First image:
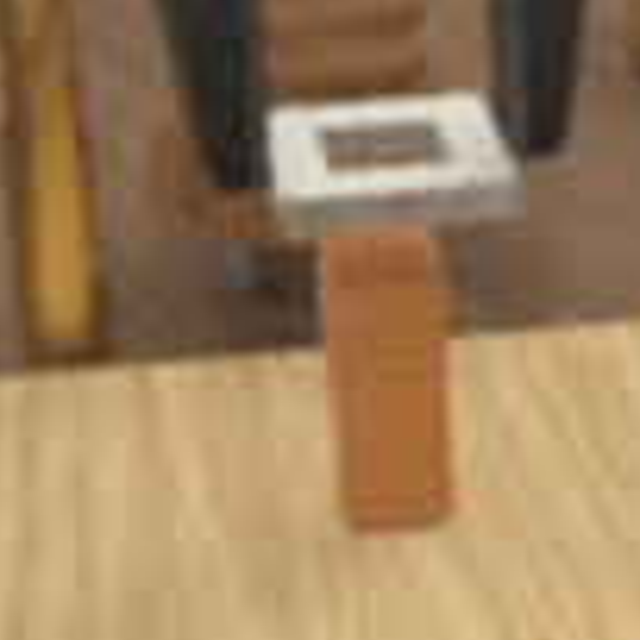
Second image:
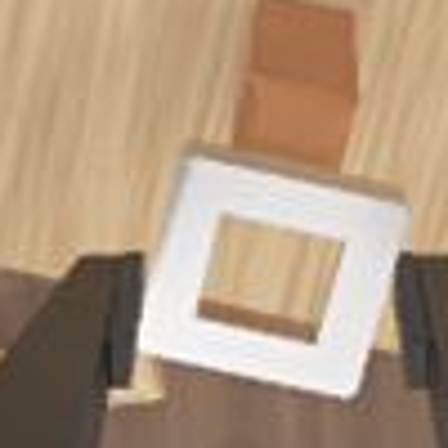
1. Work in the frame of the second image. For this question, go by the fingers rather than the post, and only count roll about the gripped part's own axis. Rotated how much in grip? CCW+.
-13°
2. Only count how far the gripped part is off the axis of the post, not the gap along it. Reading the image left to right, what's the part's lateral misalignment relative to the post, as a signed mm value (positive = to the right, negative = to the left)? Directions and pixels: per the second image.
-1.5 mm
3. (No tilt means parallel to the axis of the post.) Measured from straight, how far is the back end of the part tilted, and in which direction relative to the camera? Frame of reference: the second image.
4°, away from the camera
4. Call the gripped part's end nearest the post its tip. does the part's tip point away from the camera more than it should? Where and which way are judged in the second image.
no
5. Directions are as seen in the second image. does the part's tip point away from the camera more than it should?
no
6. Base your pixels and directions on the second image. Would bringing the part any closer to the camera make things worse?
No
